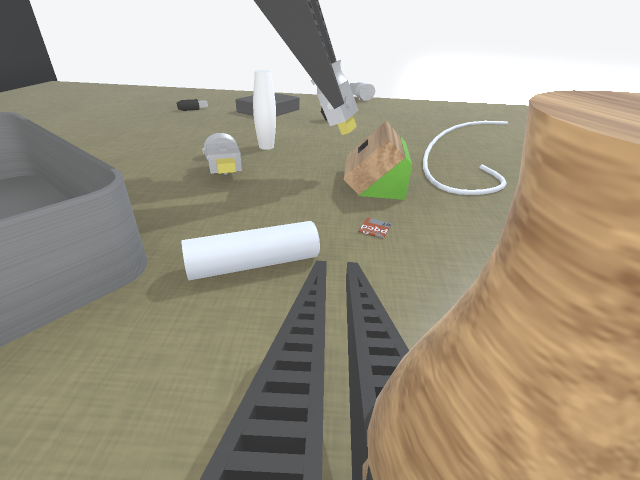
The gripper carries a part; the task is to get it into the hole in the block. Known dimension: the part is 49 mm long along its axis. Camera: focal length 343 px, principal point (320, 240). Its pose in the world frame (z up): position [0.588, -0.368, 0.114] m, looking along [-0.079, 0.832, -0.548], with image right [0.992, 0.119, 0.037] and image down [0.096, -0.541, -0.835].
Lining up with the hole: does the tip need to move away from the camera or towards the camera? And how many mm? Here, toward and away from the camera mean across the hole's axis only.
Can't tell exactly from this view: somewhere between 6 mm towards and 9 mm away. A closer look or another angle would help.
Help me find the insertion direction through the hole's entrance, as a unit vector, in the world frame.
[0.73, 0.00, -0.68]
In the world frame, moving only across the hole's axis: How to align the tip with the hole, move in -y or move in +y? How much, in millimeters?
Unclear from this view: probably between 6 mm -y and 5 mm +y. I'd look again from closer, or from another side.
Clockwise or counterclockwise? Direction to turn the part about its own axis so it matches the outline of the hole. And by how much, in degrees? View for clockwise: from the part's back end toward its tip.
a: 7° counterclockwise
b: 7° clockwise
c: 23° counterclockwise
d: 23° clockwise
c
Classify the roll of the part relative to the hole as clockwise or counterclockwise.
Clockwise
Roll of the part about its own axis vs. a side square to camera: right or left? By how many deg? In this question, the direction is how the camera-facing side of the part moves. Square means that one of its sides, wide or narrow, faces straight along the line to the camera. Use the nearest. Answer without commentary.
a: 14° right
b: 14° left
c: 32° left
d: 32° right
c
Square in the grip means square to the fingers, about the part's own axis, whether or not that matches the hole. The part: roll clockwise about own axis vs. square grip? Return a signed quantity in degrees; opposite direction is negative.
23
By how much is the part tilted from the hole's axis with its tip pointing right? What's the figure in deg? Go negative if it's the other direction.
-21
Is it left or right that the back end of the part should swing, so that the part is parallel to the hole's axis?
Left
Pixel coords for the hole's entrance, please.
(362, 146)
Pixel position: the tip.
(349, 130)
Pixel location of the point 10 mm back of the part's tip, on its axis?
(344, 118)
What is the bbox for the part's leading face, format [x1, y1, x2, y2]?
[342, 126, 356, 135]
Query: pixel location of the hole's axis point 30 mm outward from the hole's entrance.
(337, 118)
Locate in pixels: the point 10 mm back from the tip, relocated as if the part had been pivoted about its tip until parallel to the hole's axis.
(340, 121)
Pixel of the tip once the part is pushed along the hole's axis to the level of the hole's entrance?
(362, 145)
